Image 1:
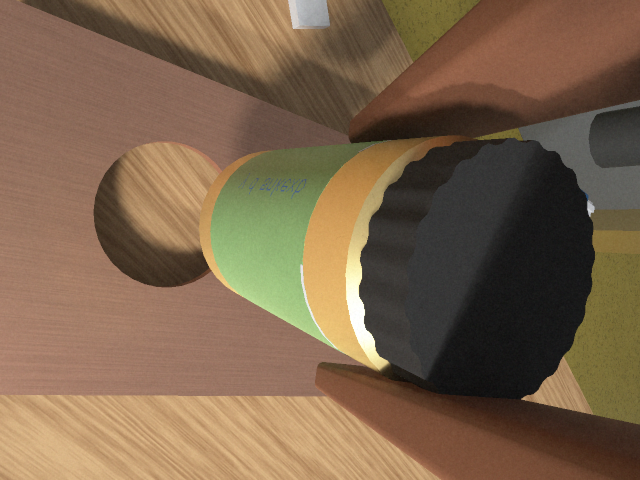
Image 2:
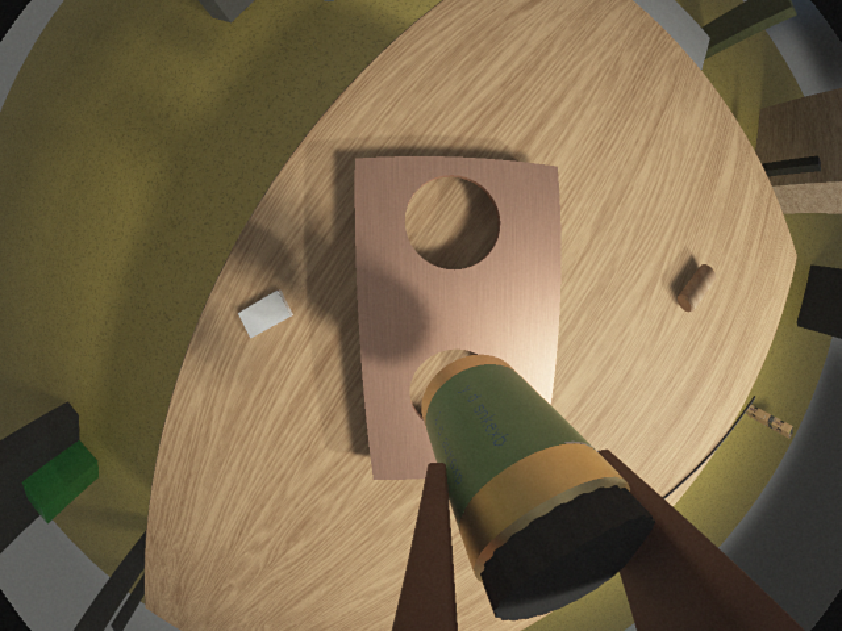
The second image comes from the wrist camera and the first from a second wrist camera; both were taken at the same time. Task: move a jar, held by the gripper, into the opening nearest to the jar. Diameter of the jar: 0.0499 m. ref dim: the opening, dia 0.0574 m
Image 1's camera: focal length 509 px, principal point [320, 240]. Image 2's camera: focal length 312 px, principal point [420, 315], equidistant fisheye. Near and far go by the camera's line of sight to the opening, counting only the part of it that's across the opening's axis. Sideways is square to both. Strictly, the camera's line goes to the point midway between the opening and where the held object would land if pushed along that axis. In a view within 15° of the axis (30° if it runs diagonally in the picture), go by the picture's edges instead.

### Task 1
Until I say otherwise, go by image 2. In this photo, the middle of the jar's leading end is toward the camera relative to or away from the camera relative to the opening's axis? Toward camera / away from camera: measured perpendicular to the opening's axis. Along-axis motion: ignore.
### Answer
Toward
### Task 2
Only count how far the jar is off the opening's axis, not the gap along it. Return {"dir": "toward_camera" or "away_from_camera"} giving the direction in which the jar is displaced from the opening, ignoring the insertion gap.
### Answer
{"dir": "toward_camera"}
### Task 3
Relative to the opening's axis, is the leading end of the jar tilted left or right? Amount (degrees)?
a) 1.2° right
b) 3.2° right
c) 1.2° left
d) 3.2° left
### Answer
d
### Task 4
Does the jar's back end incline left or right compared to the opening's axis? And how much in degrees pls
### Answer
Right, 3.2°
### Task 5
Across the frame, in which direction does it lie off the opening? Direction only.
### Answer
right
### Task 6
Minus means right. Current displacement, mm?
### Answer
-7 mm
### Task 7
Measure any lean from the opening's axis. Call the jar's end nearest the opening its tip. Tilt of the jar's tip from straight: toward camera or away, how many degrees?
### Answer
Toward, 6.9°
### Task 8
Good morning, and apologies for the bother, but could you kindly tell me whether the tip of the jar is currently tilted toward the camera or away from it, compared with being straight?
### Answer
Toward
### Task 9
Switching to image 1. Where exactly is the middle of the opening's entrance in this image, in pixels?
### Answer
[171, 214]
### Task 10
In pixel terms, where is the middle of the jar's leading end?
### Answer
[269, 226]
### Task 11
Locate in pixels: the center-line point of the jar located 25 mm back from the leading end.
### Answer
[305, 233]
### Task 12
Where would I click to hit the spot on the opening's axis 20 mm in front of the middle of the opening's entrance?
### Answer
[191, 214]
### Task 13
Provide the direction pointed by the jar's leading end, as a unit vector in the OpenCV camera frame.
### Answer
[-0.51, -0.11, 0.86]
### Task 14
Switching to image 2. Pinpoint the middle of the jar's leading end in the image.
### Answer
[471, 400]
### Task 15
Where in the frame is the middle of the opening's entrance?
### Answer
[454, 391]
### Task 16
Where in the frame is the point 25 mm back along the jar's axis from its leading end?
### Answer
[489, 429]
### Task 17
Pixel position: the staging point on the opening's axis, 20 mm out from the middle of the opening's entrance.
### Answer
[459, 405]
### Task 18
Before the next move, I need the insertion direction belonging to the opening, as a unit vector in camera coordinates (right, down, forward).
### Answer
[-0.06, -0.18, 0.98]
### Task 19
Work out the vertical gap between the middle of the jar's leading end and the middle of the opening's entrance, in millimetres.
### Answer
48 mm
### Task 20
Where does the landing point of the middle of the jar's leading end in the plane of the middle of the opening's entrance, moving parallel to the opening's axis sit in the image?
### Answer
[455, 367]
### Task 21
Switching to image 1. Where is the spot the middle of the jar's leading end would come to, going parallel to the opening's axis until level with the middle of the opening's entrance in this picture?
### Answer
[209, 224]
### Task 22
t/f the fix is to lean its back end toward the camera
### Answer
false
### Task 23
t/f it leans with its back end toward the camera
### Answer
true
